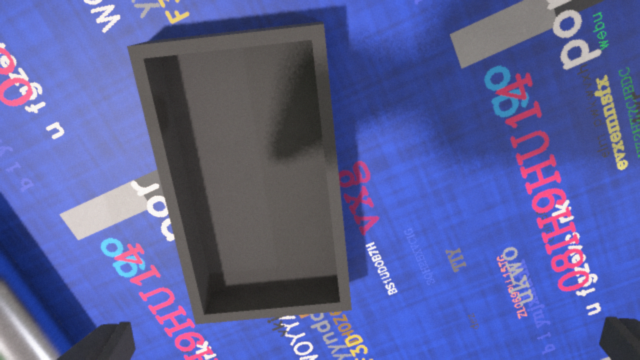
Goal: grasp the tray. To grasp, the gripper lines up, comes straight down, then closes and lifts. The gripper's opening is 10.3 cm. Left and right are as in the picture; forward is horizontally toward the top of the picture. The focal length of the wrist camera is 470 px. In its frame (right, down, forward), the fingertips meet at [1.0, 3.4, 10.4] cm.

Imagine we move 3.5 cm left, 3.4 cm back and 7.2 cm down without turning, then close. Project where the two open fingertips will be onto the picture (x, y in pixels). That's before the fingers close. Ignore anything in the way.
[125, 282] and [389, 280]

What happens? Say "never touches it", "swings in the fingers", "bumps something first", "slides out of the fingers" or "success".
success

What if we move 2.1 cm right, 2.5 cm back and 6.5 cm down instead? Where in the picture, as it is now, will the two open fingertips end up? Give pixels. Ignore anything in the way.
[264, 272] and [543, 269]

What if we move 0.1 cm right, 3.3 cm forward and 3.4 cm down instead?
[166, 145] and [558, 141]

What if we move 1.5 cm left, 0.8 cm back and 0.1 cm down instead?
[78, 359] and [526, 355]
